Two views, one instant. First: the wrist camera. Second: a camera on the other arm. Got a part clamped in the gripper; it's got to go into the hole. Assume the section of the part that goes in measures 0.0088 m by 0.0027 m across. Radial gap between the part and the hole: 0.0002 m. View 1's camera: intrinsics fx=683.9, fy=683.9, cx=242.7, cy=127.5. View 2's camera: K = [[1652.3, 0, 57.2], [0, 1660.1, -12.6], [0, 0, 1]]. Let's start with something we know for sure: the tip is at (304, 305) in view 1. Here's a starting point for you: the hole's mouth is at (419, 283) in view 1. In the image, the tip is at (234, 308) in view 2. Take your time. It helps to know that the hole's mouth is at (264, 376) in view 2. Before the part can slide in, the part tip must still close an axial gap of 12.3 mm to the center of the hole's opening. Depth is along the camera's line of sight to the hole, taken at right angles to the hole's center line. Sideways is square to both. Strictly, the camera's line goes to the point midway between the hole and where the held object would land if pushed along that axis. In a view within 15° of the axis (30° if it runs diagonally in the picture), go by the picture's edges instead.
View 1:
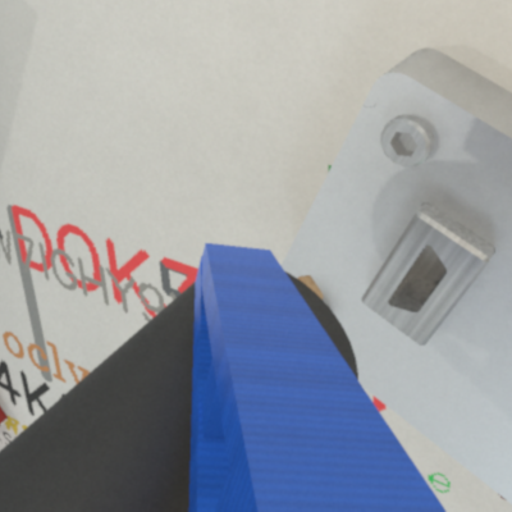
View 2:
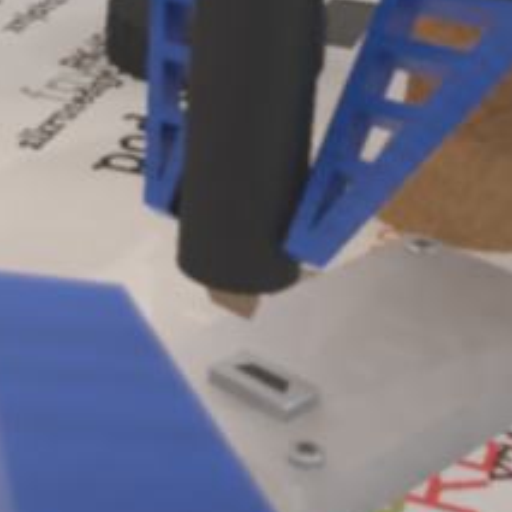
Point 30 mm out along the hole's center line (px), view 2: (281, 170)
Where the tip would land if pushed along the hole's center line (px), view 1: (362, 240)
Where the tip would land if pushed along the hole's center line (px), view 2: (228, 392)
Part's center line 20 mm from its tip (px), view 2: (245, 166)
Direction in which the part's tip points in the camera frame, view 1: [0.55, -0.35, 0.76]
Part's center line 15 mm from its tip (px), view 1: (204, 420)
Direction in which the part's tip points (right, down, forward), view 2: [-0.04, 0.96, 0.29]

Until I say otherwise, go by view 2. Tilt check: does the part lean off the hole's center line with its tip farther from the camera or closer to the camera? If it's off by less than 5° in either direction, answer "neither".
neither

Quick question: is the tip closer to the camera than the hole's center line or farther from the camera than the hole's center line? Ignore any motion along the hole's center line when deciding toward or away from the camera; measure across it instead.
Closer

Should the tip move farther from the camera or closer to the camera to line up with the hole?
Farther
